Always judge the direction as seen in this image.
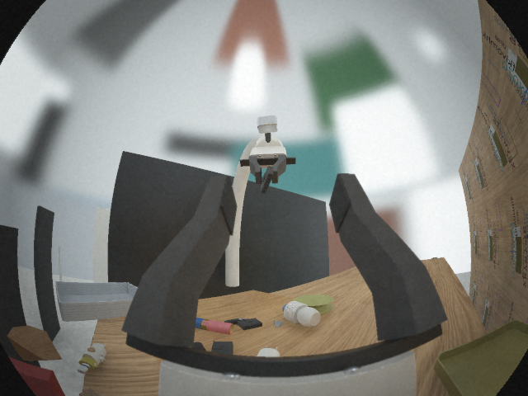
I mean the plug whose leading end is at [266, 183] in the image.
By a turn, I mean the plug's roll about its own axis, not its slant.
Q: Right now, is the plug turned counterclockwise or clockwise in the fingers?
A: Clockwise
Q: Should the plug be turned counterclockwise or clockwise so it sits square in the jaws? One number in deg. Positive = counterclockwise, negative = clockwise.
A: 24.0
